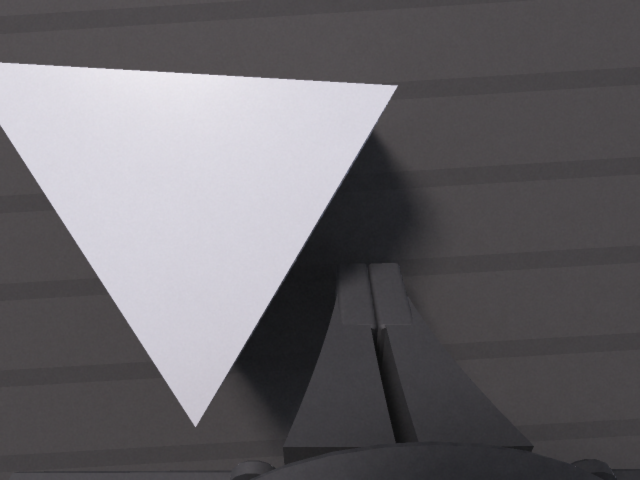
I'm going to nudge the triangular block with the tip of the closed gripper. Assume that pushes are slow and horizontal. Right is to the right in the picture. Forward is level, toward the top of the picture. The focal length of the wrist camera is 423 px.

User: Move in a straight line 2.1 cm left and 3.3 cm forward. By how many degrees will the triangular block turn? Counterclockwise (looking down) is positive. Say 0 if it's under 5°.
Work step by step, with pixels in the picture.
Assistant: The push goes from (365, 296) to (272, 148).
In the picture, it goes mostly up.
The center of mass is at (209, 199). Projected to the push's height, it's at (219, 201).
The push's line passes right of the center of mass.
Pushing up, right of the center of mass, turns it counterclockwise.
Answer: 25
